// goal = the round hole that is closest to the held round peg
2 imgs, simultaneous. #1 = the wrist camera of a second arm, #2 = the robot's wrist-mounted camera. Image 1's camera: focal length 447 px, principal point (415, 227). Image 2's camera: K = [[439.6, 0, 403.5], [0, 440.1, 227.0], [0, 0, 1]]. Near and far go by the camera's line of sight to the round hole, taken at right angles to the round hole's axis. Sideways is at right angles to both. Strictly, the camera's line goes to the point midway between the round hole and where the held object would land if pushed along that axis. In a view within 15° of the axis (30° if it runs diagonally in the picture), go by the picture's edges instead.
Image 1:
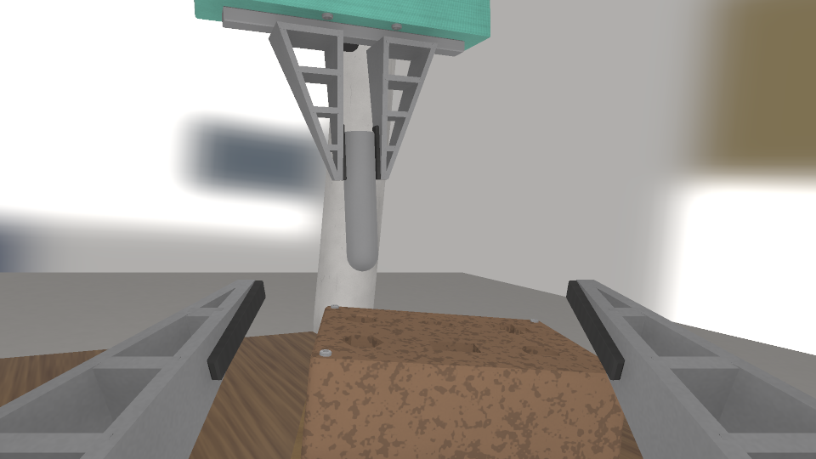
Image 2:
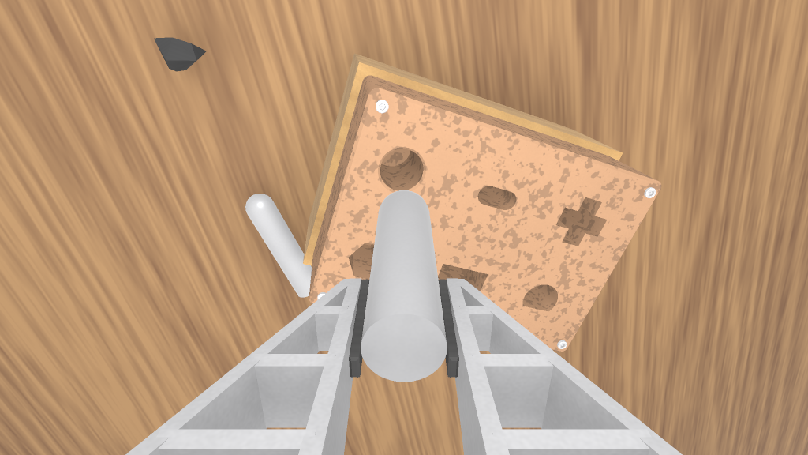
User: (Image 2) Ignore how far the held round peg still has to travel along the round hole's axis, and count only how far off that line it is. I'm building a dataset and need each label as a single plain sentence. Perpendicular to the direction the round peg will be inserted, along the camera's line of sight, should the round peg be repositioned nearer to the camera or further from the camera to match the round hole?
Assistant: It should be repositioned nearer to the camera.
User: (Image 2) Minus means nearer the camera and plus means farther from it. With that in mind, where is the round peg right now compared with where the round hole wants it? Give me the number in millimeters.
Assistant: +2.4 mm
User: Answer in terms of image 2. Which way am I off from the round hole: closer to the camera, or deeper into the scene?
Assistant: Deeper into the scene.
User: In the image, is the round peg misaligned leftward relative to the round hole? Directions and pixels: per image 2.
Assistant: Yes
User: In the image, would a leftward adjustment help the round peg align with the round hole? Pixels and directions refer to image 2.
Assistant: No
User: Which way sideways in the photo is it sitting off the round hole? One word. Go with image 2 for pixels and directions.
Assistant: left
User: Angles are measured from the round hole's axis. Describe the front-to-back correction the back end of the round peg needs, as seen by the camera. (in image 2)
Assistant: Leaning away from the camera
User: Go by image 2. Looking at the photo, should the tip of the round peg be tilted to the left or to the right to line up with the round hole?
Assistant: To the left.
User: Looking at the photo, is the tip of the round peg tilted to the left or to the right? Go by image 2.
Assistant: To the right.
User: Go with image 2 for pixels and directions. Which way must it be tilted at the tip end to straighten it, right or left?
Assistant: left
